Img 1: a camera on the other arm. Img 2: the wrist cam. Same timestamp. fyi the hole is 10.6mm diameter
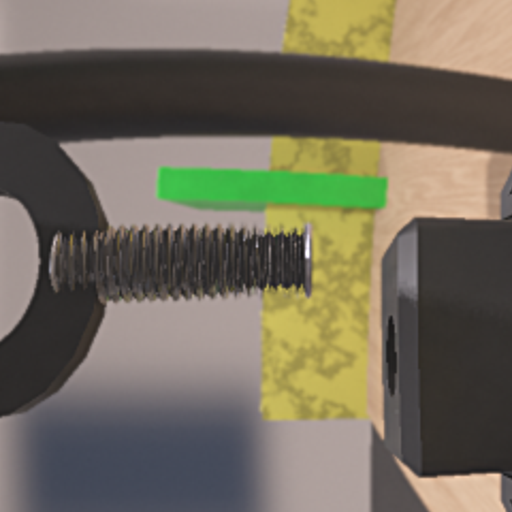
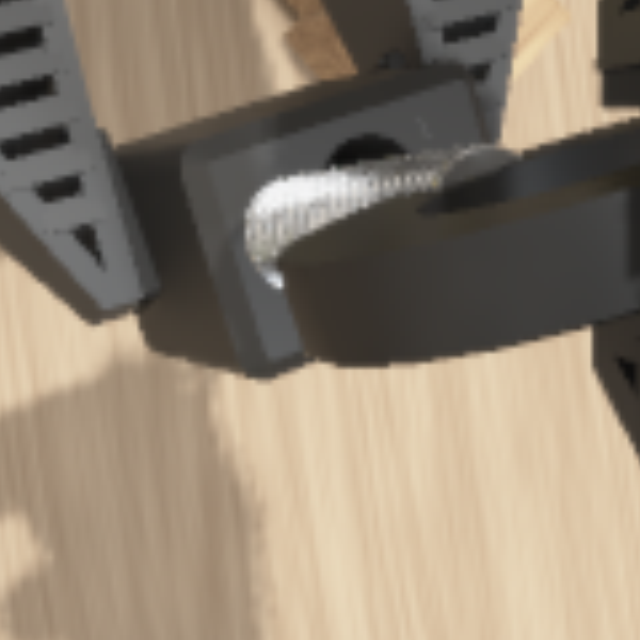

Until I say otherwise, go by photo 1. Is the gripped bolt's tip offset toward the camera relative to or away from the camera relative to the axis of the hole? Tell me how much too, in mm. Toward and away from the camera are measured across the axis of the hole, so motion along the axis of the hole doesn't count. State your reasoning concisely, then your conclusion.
Photo 1: tip at [311, 260], hole at [391, 356]
Photo 2: tip at [297, 234], hole at [371, 191]
Let g be the gap along the axis, d the offset away from photo 1's camera, and s the offset downward in photo 1
s ≈ -12.3 mm
In photo 1 it looks 10.2 mm out along the axis: 0.99 g + 0.12 d + 0.01 s = 10.2
In photo 2 it looks 3.5 mm across the axis (down is positive): 0.98 d - 0.19 s = 3.5
Solving: g = 10.3 mm, d = 1.2 mm
Final answer: Away, 1.2 mm
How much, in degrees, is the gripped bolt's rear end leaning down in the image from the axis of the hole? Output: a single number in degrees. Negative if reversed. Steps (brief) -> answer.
Tip at [311, 260]
30 mm back along its center line: [84, 265]
If it were straight, that would be at [88, 263]
The difference has a component of 2.8 px down in the image
At about 7.94 px/mm, that's 2.8 / 7.94 = 0.4 mm
Its rear end leans asin(0.4 / 30) = 1° that way, so its tip points up in the image
Final answer: 1
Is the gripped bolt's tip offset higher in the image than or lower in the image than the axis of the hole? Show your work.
Tip at [311, 260], hole at [391, 356]
Gap along the axis ≈ 10.3 mm
Pushed straight in, it lands at [390, 261]
Its miss has a component of 95.7 px up in the image
Scale that way ≈ 7.81 px/mm
Offset = 95.7 / 7.81 = 12.3 mm
Final answer: Higher
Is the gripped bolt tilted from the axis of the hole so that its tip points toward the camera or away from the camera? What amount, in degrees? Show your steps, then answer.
If it were straight, the gripped bolt would be seen about 90° from end-on
It's seen about 87° from end-on
Its rear end leans 90 - 87 = 3° toward the camera, so its tip points away from the camera
Final answer: Away, 3°
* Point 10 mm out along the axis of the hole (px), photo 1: [313, 357]
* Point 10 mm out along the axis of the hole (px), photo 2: [420, 190]
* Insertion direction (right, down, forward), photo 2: [-0.58, 0.02, 0.81]
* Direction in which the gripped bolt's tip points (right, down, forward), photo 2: [-0.58, 0.07, 0.81]
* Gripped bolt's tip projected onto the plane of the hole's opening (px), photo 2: [253, 232]
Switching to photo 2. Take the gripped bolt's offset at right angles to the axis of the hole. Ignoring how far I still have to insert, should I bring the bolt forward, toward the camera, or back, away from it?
I should bring it back.
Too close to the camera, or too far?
Too close.
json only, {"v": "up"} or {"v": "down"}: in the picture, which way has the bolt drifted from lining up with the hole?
{"v": "down"}
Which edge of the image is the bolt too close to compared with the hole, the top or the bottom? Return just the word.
bottom
